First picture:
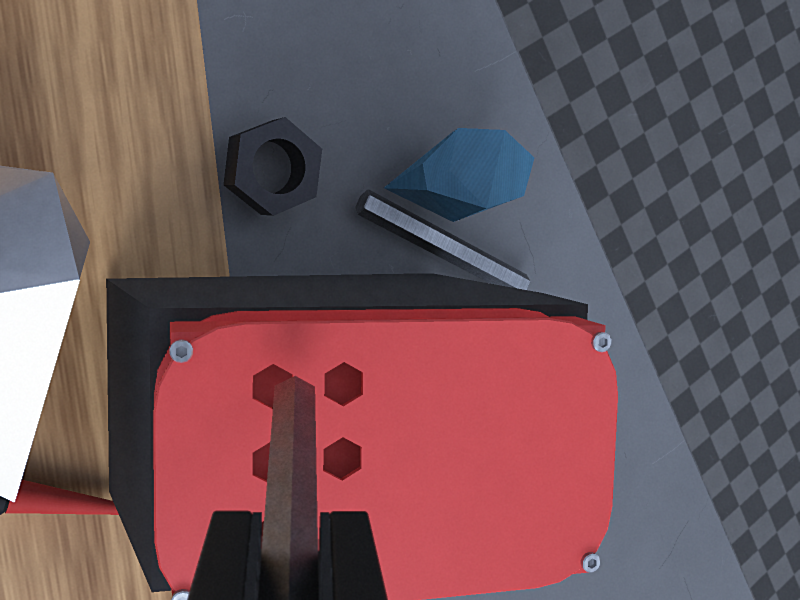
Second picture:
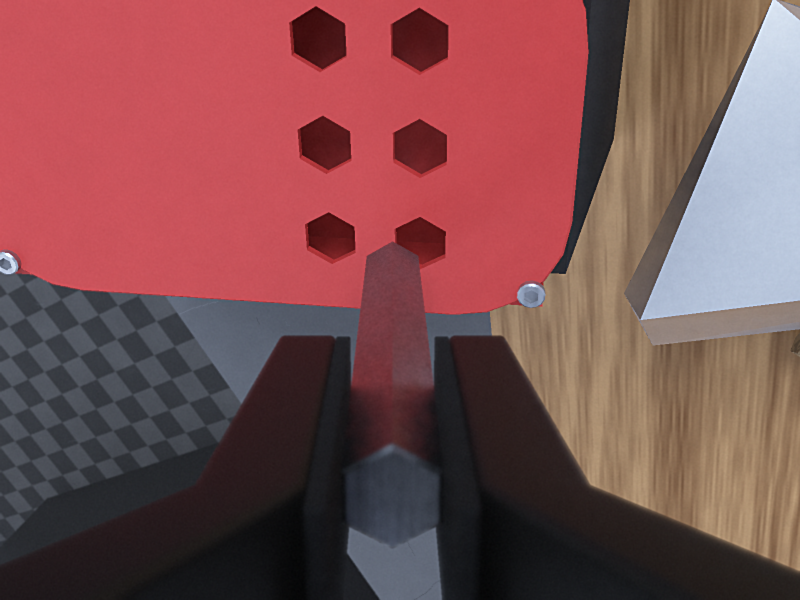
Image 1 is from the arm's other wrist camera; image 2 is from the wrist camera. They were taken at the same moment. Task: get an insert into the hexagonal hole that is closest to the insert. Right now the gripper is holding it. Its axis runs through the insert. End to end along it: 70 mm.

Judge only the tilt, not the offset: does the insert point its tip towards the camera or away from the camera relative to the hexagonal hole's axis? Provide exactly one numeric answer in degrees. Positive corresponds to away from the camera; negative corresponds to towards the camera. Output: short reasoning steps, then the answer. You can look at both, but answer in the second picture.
If it were straight, the insert would be seen about 30° from end-on
It's seen about 15° from end-on
Its rear end leans 30 - 15 = 15° towards the camera, so its tip points away from the camera
So: 15

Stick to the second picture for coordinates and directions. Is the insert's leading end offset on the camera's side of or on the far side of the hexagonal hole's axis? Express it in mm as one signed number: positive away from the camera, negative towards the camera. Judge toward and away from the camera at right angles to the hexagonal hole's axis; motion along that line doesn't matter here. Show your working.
The second picture: tip at (392, 269), hexagonal hole at (420, 243)
The first picture: tip at (294, 395), hexagonal hole at (272, 386)
Let g be the gap along the axis, d the offset away from the second picture's camera, and s the offset to the right in the second picture
s ≈ -3.0 mm
In the second picture it looks 5.0 mm out along the axis: 0.47 g + 0.88 d + 0.02 s = 5.0
In the first picture it looks 3.7 mm out along the axis: 0.24 g - 0.68 d - 0.7 s = 3.7
Solving: g = 9.1 mm, d = 0.9 mm
So: 0.9

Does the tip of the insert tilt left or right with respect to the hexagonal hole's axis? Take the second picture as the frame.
left
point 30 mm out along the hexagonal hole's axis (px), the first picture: (294, 422)
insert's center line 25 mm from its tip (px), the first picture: (292, 462)
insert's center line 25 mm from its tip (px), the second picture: (392, 319)
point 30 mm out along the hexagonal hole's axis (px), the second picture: (391, 345)
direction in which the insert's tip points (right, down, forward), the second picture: [0.00, -0.29, 0.96]
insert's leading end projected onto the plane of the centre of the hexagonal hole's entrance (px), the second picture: (401, 242)
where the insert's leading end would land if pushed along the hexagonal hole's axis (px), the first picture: (288, 385)
